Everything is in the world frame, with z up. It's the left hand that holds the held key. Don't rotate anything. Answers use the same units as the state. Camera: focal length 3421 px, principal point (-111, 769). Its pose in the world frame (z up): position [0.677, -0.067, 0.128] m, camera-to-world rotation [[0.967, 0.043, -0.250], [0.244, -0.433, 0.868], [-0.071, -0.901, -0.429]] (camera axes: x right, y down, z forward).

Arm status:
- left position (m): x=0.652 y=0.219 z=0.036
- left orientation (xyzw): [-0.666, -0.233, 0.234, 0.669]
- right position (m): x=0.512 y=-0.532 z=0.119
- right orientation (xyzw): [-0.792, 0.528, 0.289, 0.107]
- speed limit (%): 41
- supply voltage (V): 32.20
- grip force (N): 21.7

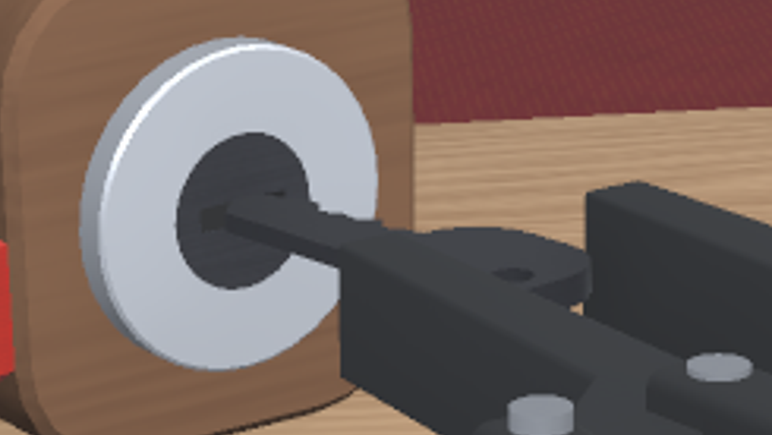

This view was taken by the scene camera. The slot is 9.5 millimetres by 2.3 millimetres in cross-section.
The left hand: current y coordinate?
0.219
